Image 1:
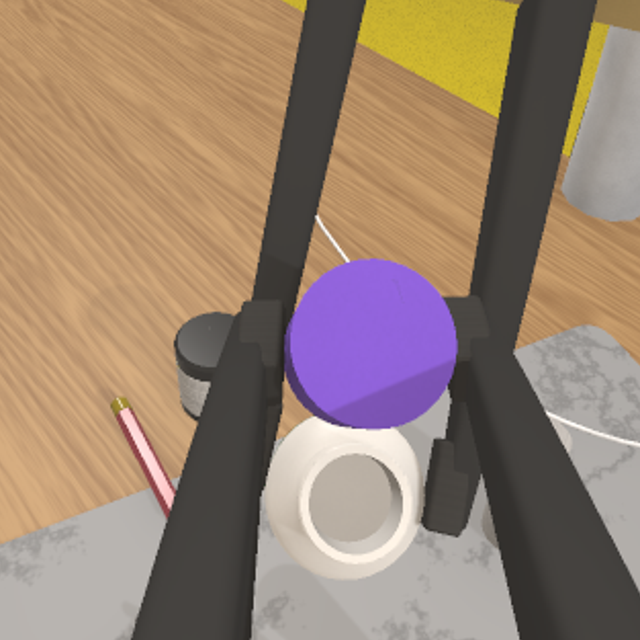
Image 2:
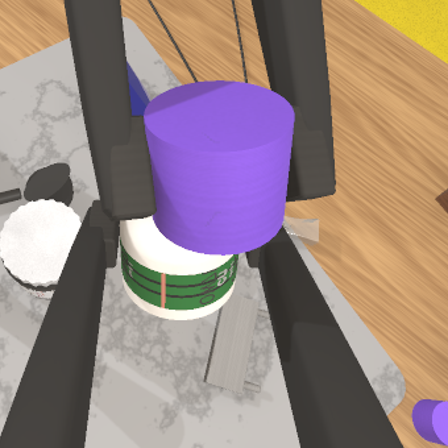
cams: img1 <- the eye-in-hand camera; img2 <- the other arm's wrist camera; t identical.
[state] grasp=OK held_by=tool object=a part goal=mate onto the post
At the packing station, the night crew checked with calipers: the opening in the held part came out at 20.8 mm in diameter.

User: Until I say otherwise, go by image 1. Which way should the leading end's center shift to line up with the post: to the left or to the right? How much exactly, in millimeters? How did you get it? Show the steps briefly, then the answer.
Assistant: Leading end at (353, 353), post at (356, 503)
Gap along the axis ≈ 0.9 mm
Pushed straight on, it lands at (353, 354)
Its miss has a component of 1.4 px to the left
Scale that way ≈ 5.63 px/mm
Offset = 1.4 / 5.63 = 0.2 mm
So: 0.2 mm right
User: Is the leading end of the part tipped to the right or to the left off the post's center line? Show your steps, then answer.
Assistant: Leading end at (353, 353)
20 mm back along its center line: (372, 342)
If it were straight, that would be at (365, 341)
The difference has a component of 7.4 px to the right
At about 6.44 px/mm, that's 7.4 / 6.44 = 1.1 mm
Its back end leans asin(1.1 / 20) = 3° that way, so its leading end points to the left
So: Left
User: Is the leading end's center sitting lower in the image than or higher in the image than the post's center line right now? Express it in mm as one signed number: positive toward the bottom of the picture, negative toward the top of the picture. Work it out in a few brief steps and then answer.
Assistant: Leading end at (353, 353), post at (356, 503)
Gap along the axis ≈ 0.9 mm
Pushed straight on, it lands at (353, 354)
Its miss has a component of 148.9 px toward the top of the picture
Scale that way ≈ 5.88 px/mm
Offset = 148.9 / 5.88 = 25.3 mm
So: -25.3
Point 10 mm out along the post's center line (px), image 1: (361, 509)
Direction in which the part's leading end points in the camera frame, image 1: [-0.11, 0.26, 0.96]
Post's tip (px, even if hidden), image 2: (182, 146)
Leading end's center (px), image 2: (216, 209)
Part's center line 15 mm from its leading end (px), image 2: (217, 144)
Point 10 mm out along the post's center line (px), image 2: (183, 109)
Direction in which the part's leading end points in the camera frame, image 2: [0.06, 0.85, 0.53]
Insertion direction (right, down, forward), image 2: [0.00, 0.85, 0.53]
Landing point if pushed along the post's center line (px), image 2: (216, 212)
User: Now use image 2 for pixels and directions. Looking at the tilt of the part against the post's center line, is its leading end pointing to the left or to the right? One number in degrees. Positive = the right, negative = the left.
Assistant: 3
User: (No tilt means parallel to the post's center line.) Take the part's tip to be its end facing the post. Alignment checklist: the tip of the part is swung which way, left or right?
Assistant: right
